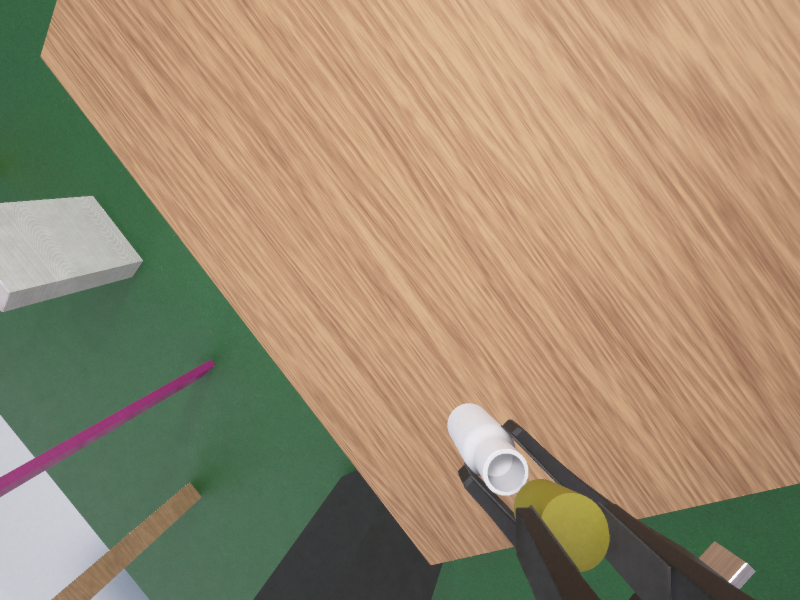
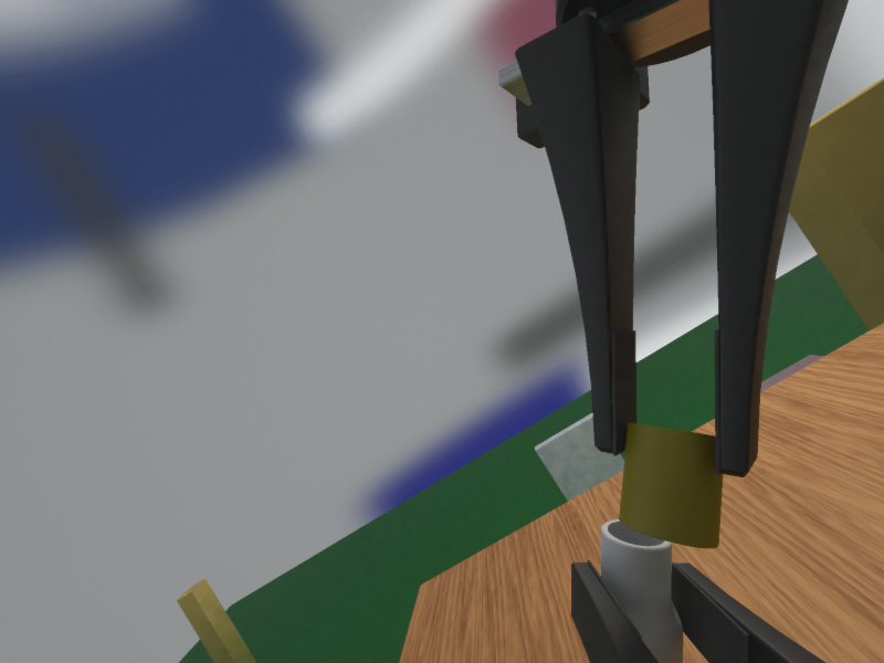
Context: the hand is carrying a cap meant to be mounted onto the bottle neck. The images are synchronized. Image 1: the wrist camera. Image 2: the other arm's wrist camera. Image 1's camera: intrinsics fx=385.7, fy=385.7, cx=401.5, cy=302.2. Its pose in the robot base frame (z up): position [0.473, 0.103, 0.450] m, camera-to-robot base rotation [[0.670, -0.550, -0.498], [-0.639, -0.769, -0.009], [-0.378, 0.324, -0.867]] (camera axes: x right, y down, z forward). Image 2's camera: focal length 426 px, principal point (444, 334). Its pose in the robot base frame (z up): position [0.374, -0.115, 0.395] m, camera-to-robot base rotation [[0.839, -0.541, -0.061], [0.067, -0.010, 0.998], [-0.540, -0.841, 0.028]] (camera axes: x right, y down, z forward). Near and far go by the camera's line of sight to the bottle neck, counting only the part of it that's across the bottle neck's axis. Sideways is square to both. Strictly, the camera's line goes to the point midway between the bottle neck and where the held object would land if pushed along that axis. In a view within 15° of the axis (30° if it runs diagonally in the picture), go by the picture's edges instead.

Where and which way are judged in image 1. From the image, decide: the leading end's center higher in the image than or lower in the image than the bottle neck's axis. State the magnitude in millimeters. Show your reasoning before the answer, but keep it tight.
Leading end at (542, 510), bottle neck at (506, 472)
Gap along the axis ≈ 8.2 mm
Pushed straight on, it lands at (534, 500)
Its miss has a component of 28.8 px toward the bottom of the picture
Scale that way ≈ 2.41 px/mm
Offset = 28.8 / 2.41 = 12.0 mm
Answer: 12.0 mm lower

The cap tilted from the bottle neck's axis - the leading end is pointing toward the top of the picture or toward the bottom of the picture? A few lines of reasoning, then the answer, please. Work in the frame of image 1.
Leading end at (542, 510)
20 mm back along its center line: (565, 525)
If it were straight, that would be at (566, 539)
The difference has a component of 13.4 px toward the top of the picture
At about 2.91 px/mm, that's 13.4 / 2.91 = 4.6 mm
Its tail end leans asin(4.6 / 20) = 13° that way, so its leading end points toward the bottom of the picture
Answer: Down
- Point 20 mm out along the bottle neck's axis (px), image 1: (523, 494)
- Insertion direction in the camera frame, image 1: [-0.05, 0.03, 1.00]
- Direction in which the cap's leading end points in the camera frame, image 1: [-0.05, 0.26, 0.96]
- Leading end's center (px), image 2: (666, 532)
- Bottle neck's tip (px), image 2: (635, 532)
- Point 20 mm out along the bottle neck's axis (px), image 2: (636, 467)
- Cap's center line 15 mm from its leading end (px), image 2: (670, 474)
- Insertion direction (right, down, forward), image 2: [-0.01, 1.00, 0.01]
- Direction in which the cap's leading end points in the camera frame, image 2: [-0.17, 0.97, -0.16]
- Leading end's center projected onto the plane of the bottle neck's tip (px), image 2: (665, 563)

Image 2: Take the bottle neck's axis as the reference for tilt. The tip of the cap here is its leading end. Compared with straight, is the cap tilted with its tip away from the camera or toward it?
It's tilted with its tip toward the camera.

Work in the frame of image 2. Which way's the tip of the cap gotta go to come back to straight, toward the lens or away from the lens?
Away
